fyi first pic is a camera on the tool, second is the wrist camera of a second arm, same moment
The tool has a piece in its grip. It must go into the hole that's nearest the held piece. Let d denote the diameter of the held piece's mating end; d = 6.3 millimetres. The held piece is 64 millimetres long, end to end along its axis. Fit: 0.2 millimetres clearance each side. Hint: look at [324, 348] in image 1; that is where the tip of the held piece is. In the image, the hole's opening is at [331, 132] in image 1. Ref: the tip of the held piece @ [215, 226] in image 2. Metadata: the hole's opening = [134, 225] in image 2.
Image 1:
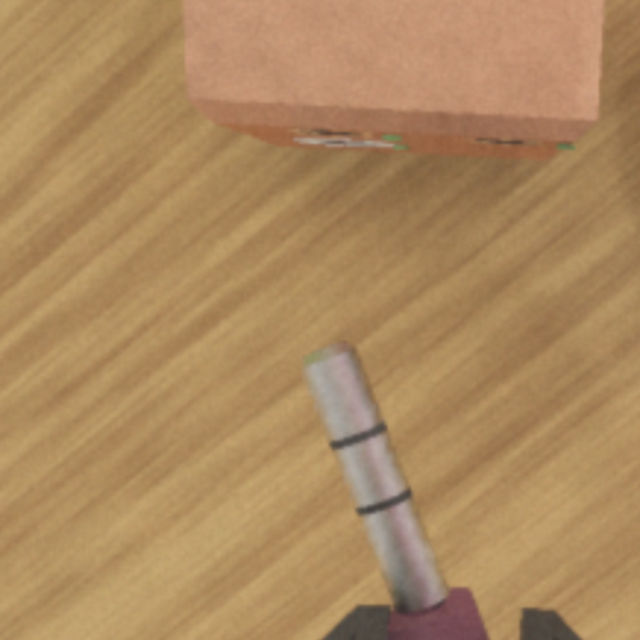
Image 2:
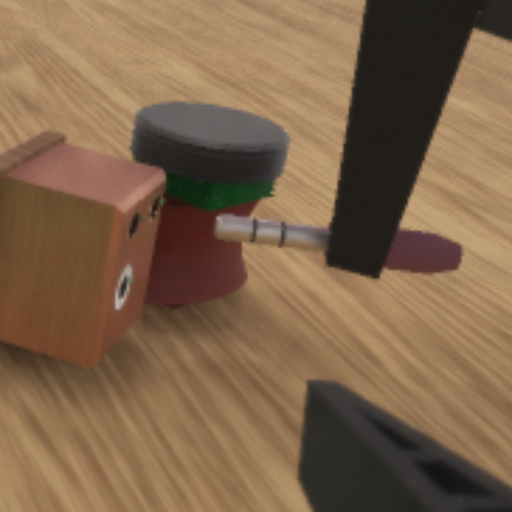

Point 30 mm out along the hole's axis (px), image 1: [331, 421]
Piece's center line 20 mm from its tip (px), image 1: [393, 525]
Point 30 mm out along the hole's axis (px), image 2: [243, 255]
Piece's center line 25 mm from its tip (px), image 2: [311, 238]
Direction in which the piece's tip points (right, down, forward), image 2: [-0.99, -0.12, -0.09]
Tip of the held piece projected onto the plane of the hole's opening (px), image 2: [137, 204]
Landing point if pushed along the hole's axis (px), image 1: [323, 128]
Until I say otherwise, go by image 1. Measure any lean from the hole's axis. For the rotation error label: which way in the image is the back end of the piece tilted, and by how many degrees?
Right, 21°
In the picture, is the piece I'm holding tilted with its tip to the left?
Yes
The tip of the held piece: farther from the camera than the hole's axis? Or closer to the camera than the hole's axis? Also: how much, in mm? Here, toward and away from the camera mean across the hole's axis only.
6 mm closer
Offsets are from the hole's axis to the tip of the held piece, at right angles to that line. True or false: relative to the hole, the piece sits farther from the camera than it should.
False
